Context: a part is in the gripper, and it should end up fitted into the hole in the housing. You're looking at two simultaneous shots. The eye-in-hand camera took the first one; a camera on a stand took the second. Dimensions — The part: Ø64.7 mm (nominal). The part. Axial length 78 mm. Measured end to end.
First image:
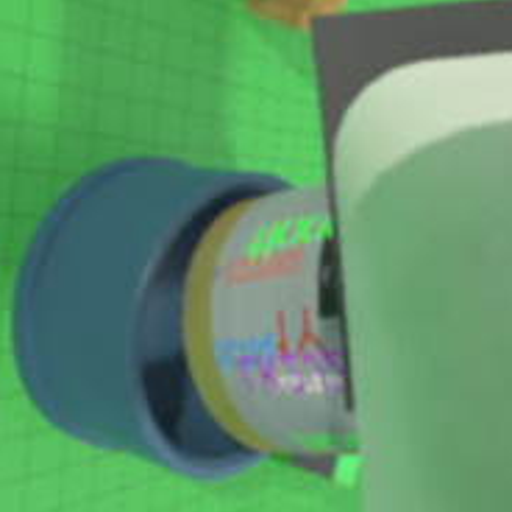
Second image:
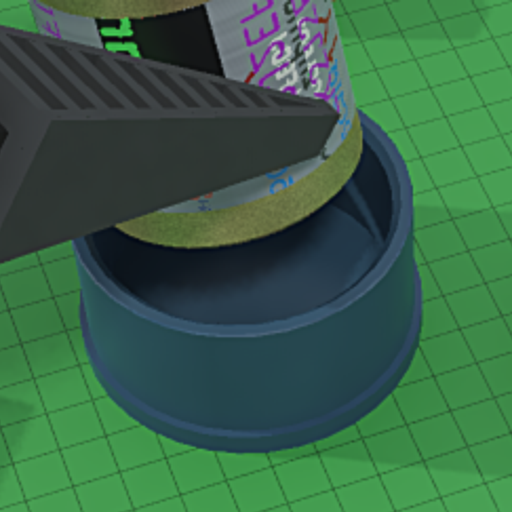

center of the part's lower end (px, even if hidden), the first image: (273, 321)
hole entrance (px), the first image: (248, 324)
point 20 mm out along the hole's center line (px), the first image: (307, 338)
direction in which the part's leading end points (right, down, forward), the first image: [-0.74, 0.17, 0.64]
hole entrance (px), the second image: (241, 200)
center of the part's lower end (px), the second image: (230, 167)
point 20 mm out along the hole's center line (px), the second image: (235, 143)
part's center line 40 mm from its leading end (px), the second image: (189, 24)
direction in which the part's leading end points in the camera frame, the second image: [0.14, 0.71, 0.69]
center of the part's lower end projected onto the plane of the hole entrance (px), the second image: (233, 194)
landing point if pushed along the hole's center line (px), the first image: (246, 315)
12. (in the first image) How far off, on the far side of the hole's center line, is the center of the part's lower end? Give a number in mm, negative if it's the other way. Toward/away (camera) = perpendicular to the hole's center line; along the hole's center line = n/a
-1.6
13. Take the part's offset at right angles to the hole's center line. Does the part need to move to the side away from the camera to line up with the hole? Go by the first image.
Yes
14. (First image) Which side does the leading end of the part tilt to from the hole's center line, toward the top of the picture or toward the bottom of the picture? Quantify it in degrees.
down, 13°
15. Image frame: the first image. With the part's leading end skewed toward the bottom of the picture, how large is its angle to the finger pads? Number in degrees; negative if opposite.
15
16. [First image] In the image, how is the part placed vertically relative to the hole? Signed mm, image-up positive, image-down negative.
+2.2 mm
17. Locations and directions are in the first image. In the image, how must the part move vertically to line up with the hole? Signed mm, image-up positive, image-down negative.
-2.2 mm
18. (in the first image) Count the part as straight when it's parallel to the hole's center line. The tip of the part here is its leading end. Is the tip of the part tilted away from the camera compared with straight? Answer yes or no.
yes
